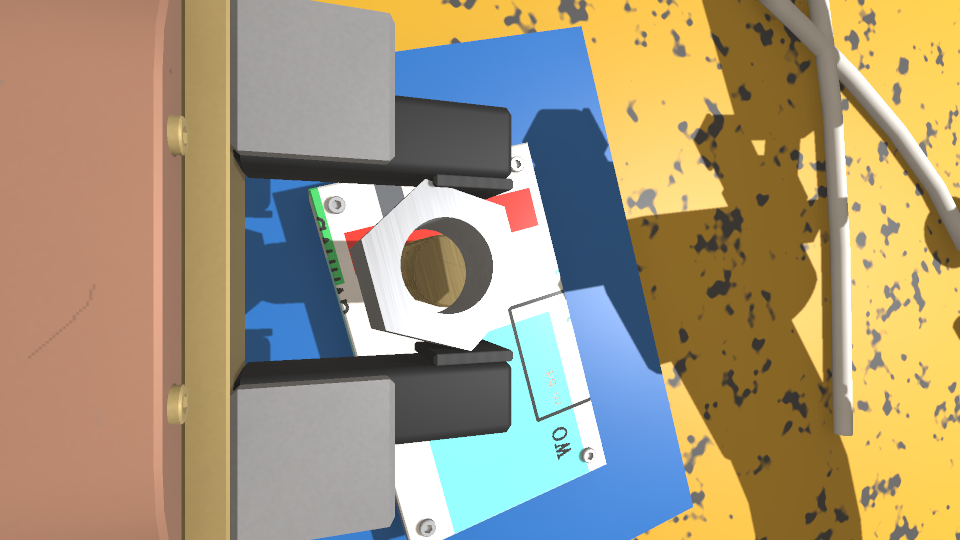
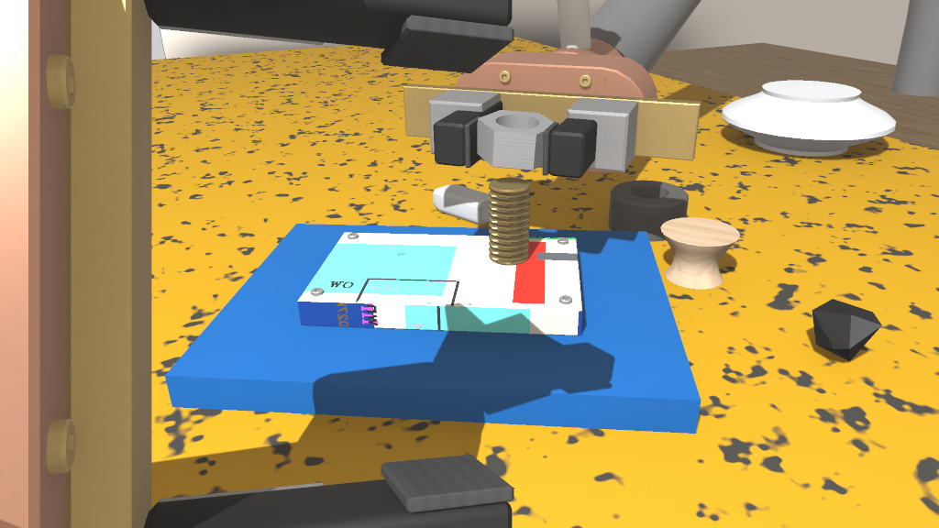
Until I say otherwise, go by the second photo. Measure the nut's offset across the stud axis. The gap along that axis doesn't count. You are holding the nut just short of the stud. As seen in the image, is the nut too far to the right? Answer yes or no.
Yes
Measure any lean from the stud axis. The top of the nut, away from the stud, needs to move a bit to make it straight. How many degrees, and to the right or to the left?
4° to the left
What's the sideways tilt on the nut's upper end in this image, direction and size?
Right, 4°
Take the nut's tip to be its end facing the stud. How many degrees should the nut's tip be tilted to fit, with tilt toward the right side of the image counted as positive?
4°
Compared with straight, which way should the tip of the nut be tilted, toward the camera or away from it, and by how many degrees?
Toward the camera, 4°
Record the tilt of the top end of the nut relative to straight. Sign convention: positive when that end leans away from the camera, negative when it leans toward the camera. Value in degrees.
-4°
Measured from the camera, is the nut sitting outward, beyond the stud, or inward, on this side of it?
Outward
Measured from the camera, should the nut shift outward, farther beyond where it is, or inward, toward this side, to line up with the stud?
Inward
